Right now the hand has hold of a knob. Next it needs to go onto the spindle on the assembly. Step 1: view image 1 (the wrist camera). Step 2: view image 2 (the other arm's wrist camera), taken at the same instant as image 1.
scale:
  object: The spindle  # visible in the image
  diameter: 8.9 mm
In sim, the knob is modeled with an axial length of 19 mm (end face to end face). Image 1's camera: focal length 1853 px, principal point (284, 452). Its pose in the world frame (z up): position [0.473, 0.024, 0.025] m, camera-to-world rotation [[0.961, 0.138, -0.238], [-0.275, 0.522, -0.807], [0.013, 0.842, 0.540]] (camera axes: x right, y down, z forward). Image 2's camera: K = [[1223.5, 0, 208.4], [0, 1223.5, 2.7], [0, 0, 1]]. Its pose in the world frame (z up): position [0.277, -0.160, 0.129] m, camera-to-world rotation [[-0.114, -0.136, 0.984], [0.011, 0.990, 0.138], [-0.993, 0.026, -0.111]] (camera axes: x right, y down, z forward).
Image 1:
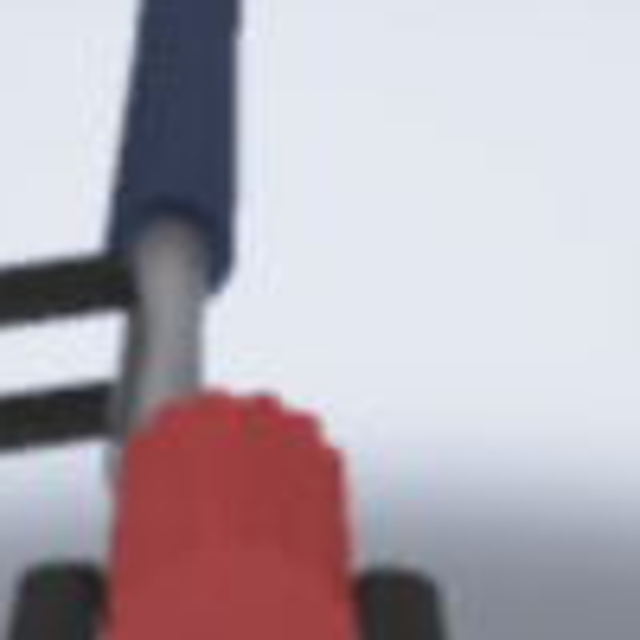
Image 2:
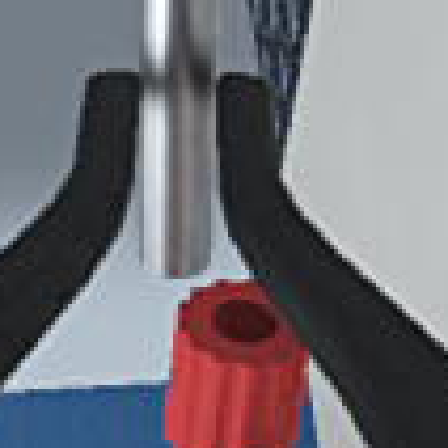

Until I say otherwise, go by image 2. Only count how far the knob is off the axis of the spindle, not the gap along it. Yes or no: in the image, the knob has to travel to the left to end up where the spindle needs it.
Yes
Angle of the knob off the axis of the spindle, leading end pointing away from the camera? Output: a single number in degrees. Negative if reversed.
1
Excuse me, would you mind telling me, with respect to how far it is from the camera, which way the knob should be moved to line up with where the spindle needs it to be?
Nearer the camera
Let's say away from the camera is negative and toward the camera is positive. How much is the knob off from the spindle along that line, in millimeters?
-9 mm
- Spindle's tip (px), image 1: (150, 472)
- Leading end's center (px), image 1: (231, 480)
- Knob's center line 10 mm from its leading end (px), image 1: (230, 560)
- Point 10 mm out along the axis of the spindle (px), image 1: (145, 536)
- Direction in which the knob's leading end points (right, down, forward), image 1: [-0.02, -0.60, 0.80]
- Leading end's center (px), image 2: (244, 321)
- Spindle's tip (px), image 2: (176, 257)
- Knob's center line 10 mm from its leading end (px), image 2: (236, 379)
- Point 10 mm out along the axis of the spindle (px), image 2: (175, 322)
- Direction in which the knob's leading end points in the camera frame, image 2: [0.10, -0.91, -0.41]
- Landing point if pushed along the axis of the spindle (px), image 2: (248, 217)
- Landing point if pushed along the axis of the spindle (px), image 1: (233, 375)
